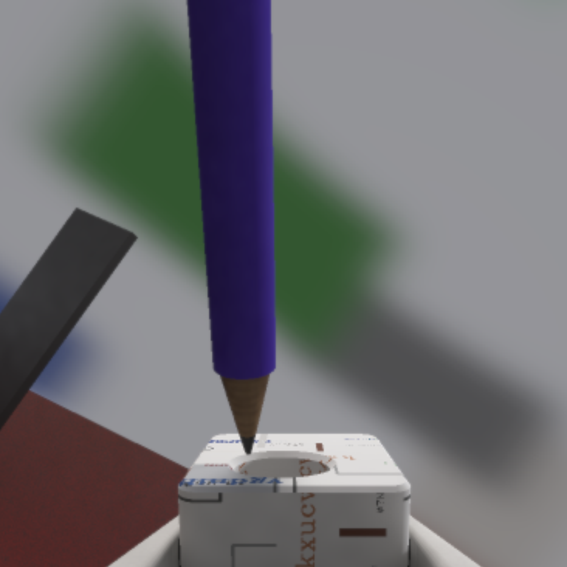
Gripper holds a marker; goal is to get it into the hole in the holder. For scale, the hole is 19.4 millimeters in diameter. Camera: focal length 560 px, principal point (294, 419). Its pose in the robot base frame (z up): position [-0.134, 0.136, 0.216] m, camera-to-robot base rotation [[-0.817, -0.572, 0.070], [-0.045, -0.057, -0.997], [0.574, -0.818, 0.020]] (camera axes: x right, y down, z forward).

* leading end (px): (248, 453)

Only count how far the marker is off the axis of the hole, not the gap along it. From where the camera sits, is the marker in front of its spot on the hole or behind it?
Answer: behind

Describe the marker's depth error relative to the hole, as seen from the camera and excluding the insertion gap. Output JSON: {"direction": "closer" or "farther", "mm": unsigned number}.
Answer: {"direction": "farther", "mm": 2.8}
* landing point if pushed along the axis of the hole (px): (248, 459)

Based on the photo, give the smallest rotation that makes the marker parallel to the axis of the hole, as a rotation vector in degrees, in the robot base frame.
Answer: [15, 1, -11]

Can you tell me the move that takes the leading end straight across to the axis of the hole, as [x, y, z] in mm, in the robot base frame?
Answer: [-6.1, 2.1, 3.6]

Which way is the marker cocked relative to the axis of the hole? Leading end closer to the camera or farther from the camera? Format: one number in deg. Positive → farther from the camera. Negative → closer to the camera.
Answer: 18

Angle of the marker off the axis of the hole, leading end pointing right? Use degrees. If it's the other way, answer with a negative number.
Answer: 1
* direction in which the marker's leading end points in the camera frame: [0.00, 0.88, 0.48]
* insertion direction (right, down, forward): [0.00, 0.98, 0.17]
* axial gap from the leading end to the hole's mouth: 1.4 mm

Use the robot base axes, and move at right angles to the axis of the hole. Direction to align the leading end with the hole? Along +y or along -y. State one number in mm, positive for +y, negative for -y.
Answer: 2.1
